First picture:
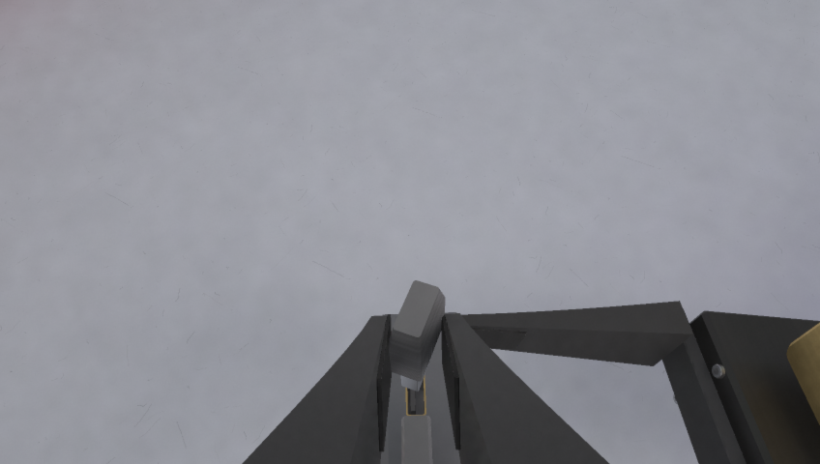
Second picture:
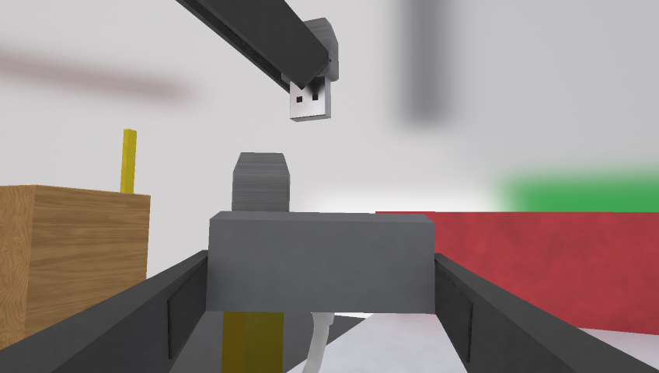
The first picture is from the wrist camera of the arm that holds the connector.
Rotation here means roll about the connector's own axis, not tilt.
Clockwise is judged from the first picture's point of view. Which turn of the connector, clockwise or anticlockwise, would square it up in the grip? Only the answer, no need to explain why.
anticlockwise
